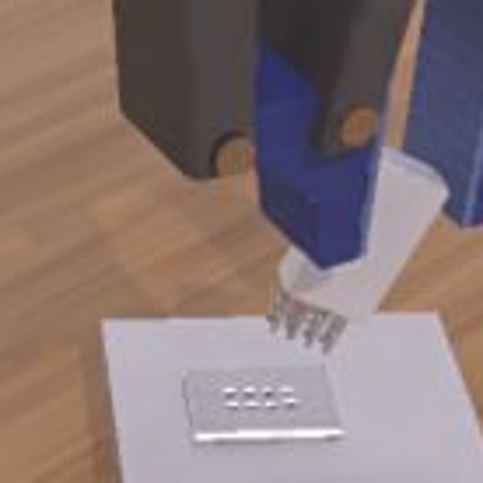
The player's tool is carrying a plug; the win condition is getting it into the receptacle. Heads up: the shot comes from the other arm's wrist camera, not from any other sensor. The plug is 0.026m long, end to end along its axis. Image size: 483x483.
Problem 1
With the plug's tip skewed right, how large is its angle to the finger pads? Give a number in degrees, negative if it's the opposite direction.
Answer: -26
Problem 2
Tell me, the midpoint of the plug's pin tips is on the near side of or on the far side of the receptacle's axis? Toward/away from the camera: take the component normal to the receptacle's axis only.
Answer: near side
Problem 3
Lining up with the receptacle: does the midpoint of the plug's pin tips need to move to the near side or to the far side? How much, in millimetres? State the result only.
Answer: 1.9 mm to the far side
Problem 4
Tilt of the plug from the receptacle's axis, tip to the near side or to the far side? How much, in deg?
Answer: 13 degrees to the near side
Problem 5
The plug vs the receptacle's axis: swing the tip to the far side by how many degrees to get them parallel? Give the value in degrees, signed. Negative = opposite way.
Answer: 13
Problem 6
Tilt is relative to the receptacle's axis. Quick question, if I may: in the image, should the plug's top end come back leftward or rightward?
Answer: It should come back 23° leftward.
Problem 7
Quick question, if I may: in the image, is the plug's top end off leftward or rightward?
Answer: It is off 23° rightward.
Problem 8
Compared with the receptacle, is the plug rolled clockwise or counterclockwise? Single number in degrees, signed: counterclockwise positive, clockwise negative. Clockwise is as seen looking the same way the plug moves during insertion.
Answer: -2
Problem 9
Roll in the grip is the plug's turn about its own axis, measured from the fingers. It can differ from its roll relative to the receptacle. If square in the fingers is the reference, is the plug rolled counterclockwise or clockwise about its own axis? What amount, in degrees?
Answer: 25 degrees clockwise
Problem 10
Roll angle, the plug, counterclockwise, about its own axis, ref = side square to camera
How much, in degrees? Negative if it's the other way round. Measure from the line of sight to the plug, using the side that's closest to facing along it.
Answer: 24
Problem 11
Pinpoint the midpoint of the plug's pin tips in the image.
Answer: [296, 336]
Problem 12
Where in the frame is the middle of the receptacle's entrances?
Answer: [260, 399]
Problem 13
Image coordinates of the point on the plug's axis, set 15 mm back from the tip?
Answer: [358, 237]
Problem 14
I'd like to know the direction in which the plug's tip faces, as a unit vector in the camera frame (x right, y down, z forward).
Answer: [-0.44, 0.76, 0.48]
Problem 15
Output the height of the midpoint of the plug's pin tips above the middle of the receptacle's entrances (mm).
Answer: 12.1
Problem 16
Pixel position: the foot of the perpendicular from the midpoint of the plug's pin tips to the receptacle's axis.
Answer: [269, 324]
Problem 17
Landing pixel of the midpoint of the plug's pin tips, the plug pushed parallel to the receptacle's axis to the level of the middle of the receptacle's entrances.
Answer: [286, 411]
